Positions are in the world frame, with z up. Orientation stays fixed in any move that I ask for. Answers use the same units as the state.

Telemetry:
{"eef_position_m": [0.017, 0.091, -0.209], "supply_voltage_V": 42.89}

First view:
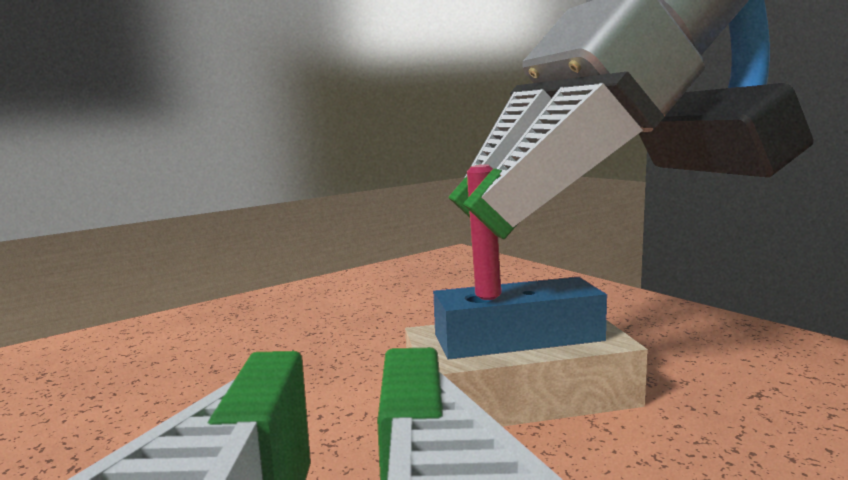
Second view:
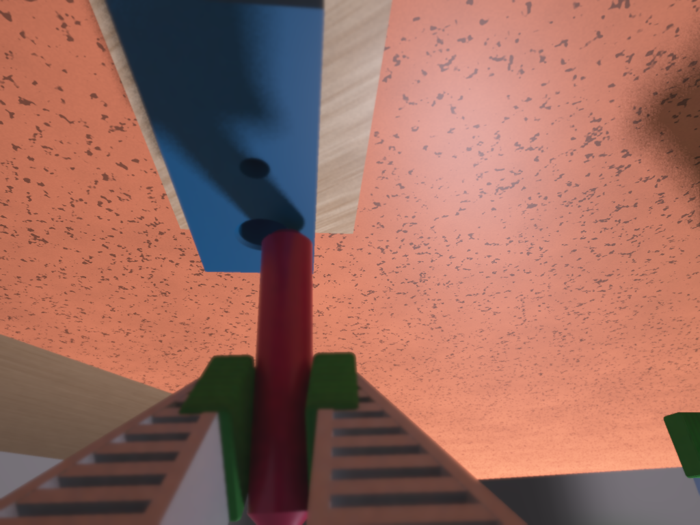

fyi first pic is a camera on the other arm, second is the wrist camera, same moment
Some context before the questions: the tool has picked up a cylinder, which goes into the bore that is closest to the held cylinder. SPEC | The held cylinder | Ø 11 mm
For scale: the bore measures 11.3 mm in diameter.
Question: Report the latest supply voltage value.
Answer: 42.89 V
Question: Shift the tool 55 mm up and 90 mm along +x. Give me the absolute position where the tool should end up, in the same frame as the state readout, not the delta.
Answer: [0.107, 0.091, -0.154]
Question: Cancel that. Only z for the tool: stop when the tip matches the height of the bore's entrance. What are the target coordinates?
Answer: [0.017, 0.091, -0.211]
